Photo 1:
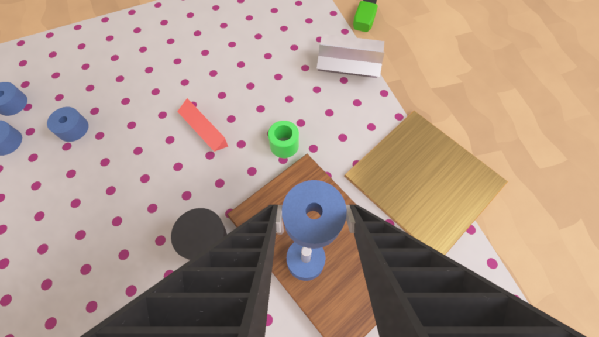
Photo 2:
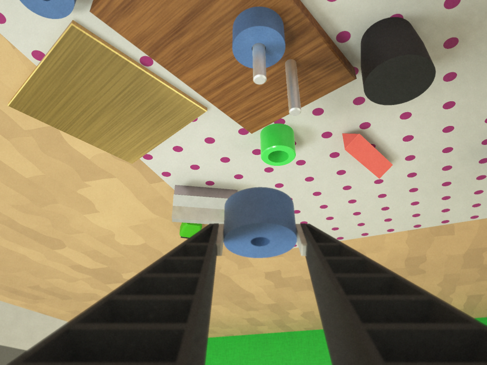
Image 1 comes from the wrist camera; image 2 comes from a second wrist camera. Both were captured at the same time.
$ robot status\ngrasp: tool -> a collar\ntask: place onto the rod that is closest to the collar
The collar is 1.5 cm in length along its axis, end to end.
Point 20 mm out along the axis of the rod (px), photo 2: x=260, y=112
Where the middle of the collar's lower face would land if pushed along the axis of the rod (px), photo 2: x=255, y=81
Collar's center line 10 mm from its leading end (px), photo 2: x=259, y=229
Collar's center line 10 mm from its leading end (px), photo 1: x=313, y=213
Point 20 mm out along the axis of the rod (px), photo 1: x=307, y=243
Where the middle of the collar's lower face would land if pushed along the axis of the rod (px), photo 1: x=309, y=250
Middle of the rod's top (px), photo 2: x=259, y=80
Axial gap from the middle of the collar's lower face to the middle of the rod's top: 67.3 mm

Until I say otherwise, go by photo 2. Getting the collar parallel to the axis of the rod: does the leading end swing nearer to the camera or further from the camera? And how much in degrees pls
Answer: Nearer, 5°

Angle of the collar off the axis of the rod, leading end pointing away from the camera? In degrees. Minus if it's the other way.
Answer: 5
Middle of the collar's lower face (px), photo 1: x=313, y=218
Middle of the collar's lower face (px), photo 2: x=258, y=206
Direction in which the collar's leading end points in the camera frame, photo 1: [0.01, 0.34, 0.94]
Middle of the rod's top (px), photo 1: x=306, y=250
